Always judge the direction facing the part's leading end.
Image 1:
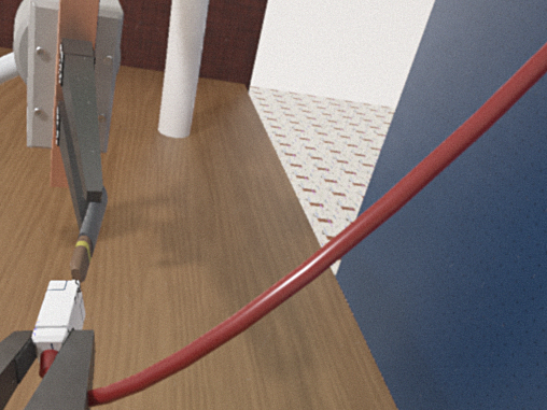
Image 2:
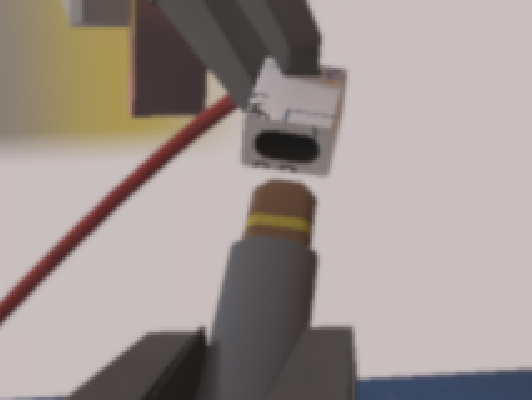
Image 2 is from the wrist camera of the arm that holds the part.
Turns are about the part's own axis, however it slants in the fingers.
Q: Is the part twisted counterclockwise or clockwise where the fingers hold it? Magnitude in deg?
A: counterclockwise, 14 degrees

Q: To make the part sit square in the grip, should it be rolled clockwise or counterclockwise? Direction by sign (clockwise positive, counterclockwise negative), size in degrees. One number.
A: +14
